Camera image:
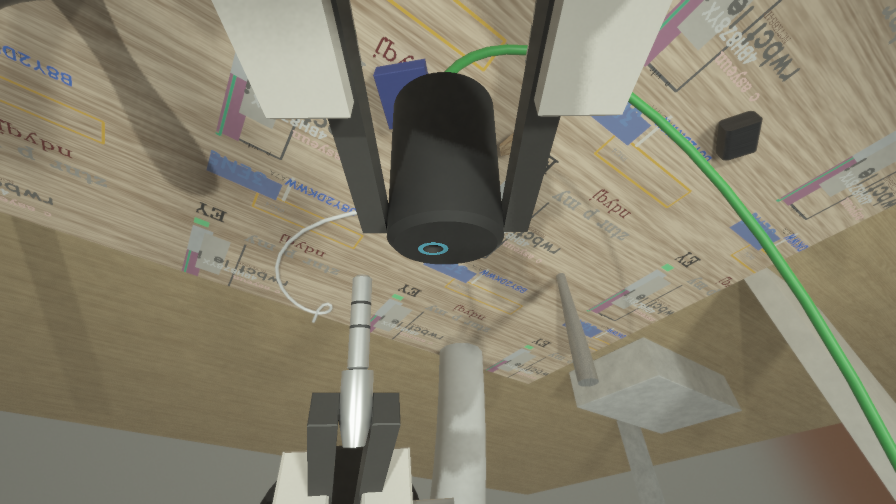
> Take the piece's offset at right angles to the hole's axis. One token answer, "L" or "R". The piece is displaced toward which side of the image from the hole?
L

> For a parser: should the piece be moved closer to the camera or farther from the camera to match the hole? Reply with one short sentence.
It should be moved closer to the camera.

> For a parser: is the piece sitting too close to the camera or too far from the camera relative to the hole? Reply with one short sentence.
It is too far from the camera.
